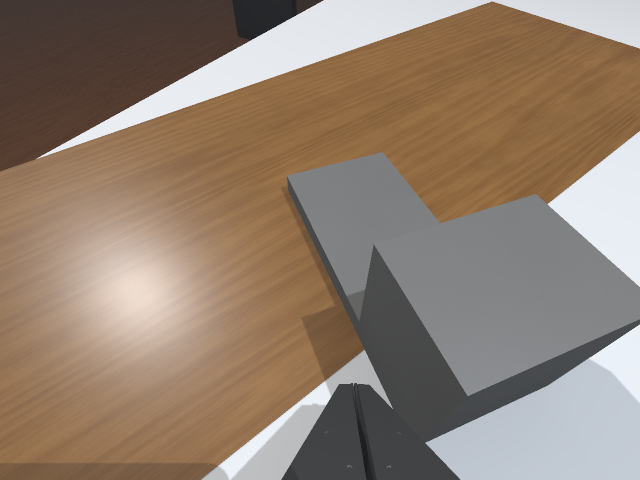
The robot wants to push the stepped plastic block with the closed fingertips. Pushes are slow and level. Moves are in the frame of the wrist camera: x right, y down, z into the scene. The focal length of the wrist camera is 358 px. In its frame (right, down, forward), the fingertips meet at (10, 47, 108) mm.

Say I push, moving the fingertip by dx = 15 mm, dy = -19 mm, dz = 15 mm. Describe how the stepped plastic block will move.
It slides along with almost no turn.

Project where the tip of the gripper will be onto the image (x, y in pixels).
(393, 323)

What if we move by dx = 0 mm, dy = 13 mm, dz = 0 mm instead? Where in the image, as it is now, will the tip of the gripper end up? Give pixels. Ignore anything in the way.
(353, 440)

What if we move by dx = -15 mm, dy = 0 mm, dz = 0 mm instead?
(304, 396)
